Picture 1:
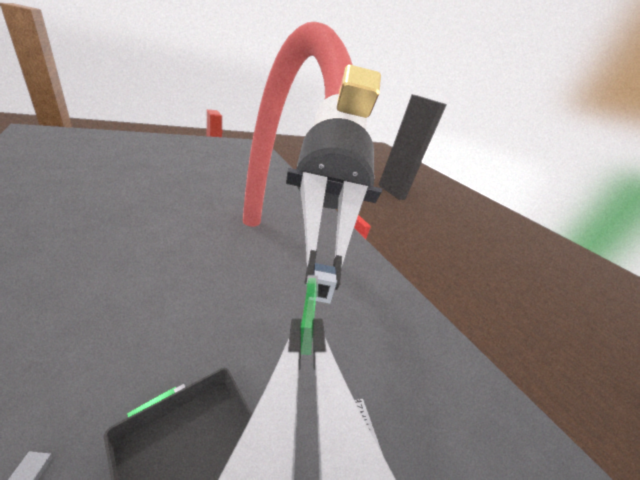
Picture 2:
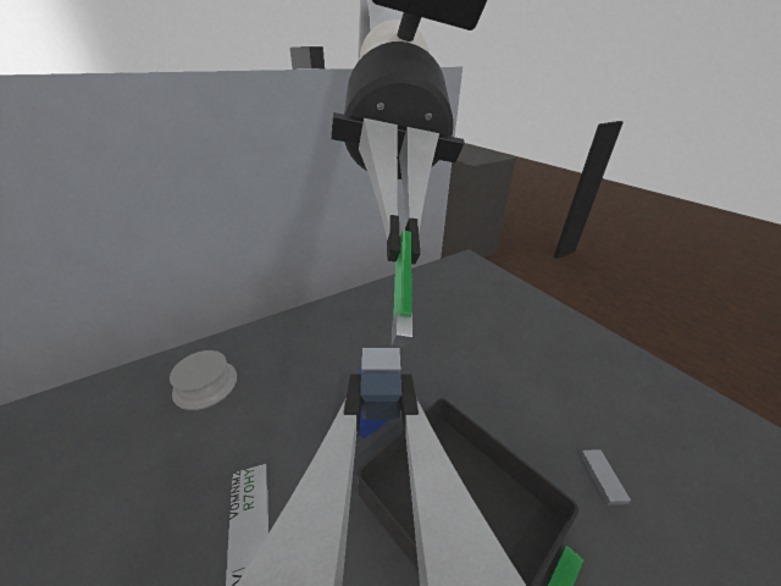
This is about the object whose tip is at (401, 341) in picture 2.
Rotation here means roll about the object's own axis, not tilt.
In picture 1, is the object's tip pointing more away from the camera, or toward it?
away
